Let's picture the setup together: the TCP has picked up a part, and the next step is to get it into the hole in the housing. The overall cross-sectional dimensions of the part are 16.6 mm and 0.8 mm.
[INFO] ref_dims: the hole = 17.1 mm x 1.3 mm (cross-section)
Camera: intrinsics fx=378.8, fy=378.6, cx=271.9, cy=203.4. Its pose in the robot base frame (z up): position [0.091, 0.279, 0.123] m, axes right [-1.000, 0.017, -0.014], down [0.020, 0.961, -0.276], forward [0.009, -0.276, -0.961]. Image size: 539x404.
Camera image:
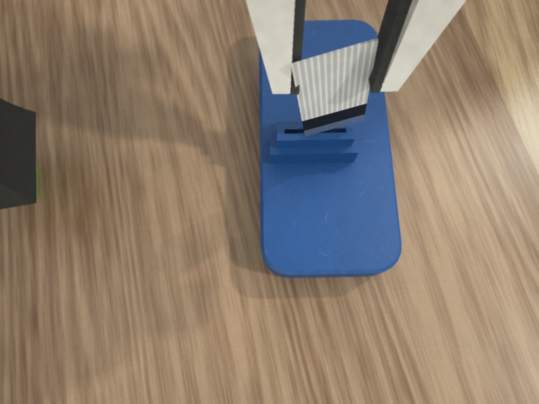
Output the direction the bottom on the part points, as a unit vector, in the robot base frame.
[-0.14, -0.07, -0.99]
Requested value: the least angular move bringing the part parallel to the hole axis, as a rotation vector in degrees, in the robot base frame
[4, -8, 0]
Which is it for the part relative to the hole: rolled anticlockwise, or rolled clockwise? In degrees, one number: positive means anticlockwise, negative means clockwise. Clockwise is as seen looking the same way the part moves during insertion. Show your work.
Across its bottom, its midline runs from (304, 135) to (363, 119)
Matched to the hole, that would run from (303, 129) to (364, 124)
So it's rolled about 11° anticlockwise
Answer: 11
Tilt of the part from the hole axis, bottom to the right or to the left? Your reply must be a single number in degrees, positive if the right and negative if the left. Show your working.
Bottom at (333, 127)
30 mm back along its center line: (334, 68)
If it were straight, that would be at (354, 57)
The difference has a component of 17.7 px to the left
At about 4.98 px/mm, that's 17.7 / 4.98 = 3.6 mm
Its upper end leans asin(3.6 / 30) = 7° that way, so its bottom points to the right
Answer: 7
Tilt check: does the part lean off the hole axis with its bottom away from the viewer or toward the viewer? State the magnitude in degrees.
away, 6°
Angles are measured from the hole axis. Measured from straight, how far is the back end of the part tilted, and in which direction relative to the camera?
6°, toward the camera
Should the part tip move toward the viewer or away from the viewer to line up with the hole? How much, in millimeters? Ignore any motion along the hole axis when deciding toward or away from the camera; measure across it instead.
toward, 1.5 mm
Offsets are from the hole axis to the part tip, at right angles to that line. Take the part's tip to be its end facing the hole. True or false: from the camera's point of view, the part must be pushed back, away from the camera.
False
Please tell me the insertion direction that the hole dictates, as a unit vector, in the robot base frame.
[0.00, 0.00, -1.00]
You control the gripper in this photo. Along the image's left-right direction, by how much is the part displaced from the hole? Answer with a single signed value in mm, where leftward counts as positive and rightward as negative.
-4.8 mm
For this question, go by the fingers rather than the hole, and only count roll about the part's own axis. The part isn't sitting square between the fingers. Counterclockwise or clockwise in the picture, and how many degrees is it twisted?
Counterclockwise, 12°
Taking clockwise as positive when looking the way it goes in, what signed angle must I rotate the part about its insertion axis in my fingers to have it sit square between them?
12°
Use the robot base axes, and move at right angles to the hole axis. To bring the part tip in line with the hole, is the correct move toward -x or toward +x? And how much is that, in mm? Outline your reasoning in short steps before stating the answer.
Move to the right ≈ -4.8 mm, along [-0.96, 0.28, 0.00]
Move away from the viewer ≈ -1.5 mm, along [-0.28, -0.96, 0.00]
x: -4.8 × -0.96 + -1.5 × -0.28 = 5.0 mm
Answer: +x, 5.0 mm
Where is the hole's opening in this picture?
(315, 130)
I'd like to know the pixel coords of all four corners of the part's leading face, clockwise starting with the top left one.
(304, 133), (363, 117), (363, 120), (305, 136)
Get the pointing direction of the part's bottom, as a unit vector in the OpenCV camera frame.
[0.16, 0.20, 0.97]
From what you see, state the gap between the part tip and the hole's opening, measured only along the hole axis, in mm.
1.5 mm
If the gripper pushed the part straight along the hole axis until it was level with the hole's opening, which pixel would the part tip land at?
(333, 129)
